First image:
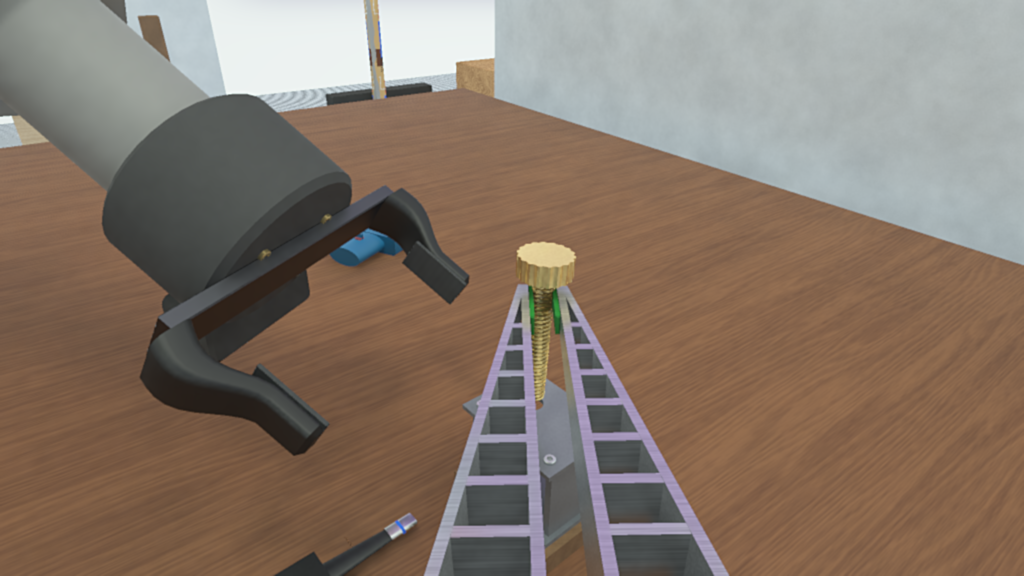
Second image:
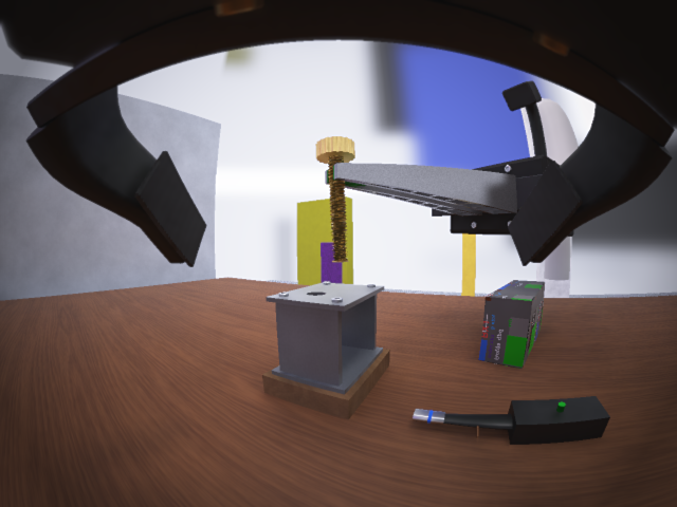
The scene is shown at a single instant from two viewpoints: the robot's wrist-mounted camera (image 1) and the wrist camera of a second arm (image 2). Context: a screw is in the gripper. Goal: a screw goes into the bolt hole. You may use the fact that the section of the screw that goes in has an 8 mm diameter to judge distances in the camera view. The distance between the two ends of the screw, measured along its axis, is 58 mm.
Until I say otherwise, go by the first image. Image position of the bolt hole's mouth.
(532, 402)
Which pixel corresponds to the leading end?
(533, 394)
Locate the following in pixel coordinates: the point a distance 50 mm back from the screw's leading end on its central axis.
(544, 274)
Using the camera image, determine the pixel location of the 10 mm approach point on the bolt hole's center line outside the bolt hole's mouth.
(533, 383)
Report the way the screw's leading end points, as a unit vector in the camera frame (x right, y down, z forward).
[-0.05, 0.88, 0.47]
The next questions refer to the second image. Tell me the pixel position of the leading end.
(340, 262)
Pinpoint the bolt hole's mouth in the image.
(316, 293)
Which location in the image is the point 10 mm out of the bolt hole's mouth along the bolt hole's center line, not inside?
(315, 271)
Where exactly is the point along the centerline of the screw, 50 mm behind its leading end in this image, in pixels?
(335, 158)
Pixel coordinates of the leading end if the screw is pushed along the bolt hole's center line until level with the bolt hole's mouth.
(340, 291)
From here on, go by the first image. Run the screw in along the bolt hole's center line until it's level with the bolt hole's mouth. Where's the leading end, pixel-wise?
(532, 423)
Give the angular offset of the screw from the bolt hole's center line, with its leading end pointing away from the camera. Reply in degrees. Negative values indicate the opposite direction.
-1
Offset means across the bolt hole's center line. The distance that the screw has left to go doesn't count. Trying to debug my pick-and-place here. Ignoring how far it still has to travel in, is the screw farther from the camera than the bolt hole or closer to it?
Closer
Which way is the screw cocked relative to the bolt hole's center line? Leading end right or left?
left
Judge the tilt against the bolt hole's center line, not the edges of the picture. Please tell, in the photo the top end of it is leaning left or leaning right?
right
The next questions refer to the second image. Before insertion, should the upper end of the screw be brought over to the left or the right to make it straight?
right
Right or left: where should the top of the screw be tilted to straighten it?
right
